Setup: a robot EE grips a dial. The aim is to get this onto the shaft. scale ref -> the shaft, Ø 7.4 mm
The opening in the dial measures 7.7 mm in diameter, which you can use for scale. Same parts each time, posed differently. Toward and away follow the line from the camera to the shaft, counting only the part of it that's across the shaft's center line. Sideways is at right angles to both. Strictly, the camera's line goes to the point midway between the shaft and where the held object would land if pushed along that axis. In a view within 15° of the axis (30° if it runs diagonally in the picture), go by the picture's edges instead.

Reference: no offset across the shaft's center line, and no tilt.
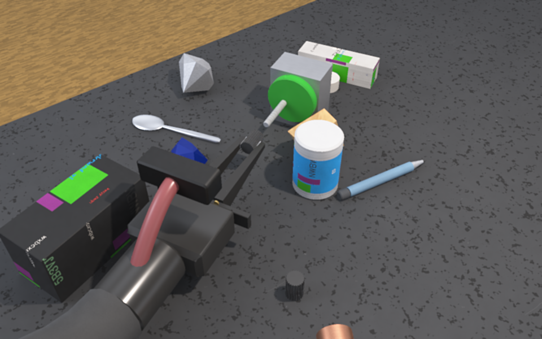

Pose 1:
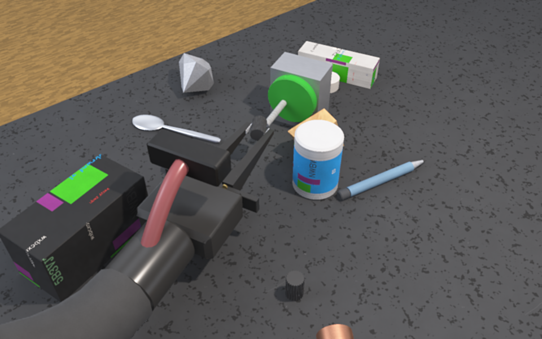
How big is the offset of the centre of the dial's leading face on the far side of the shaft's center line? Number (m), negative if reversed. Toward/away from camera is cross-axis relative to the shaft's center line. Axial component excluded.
-0.005
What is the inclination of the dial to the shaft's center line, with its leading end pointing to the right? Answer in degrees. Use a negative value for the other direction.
-18
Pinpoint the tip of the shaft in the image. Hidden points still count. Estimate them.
[265, 124]

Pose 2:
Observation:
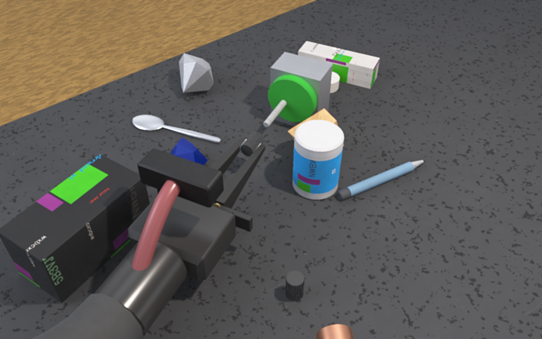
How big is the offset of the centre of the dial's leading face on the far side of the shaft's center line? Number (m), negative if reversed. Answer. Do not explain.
-0.002
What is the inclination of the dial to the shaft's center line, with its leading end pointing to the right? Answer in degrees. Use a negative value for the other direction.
+1
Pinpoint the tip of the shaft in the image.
[265, 124]

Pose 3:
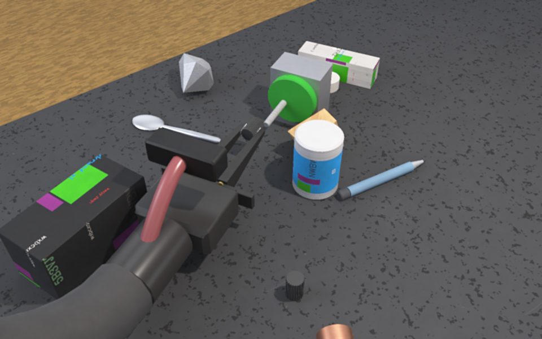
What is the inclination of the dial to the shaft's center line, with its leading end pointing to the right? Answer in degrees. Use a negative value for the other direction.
+1
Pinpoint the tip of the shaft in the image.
[265, 124]

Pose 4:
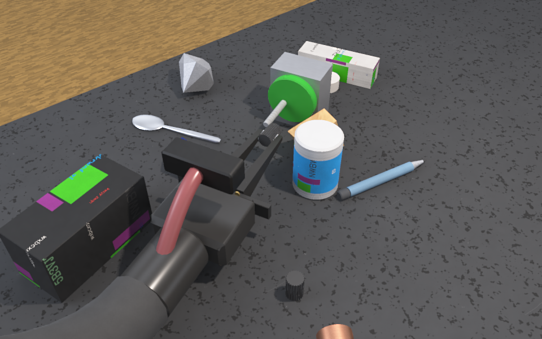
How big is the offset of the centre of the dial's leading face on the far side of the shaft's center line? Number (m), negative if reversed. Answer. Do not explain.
-0.006
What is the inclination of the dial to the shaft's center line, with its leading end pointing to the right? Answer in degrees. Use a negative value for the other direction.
+3
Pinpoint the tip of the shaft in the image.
[265, 124]

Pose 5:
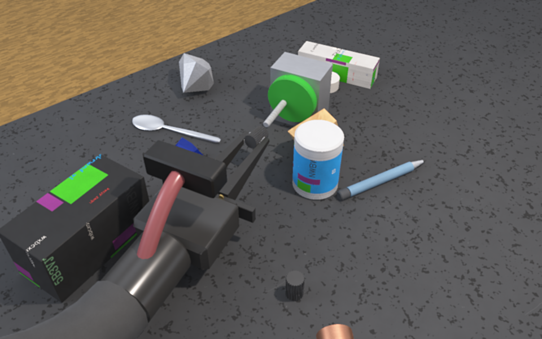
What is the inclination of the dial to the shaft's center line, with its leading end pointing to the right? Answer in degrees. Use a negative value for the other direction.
+9
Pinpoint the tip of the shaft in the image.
[265, 124]

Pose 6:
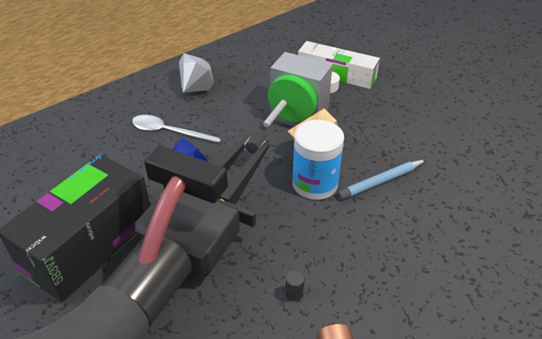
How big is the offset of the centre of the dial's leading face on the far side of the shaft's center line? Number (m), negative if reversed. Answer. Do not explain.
+0.004
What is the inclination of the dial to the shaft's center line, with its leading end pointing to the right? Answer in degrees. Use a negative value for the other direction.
-6
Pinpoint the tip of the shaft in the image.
[265, 124]

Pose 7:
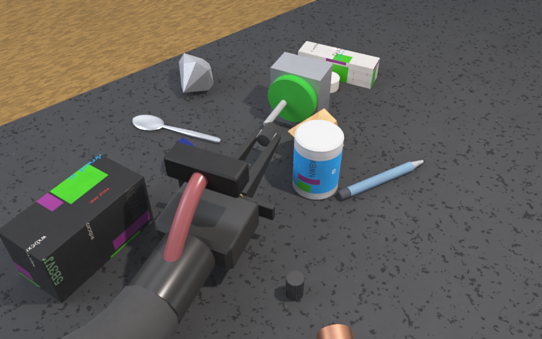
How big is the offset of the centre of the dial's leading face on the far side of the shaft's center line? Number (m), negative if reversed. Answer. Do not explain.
-0.007
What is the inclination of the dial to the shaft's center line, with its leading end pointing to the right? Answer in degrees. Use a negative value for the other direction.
-3
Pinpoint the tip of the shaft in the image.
[265, 124]
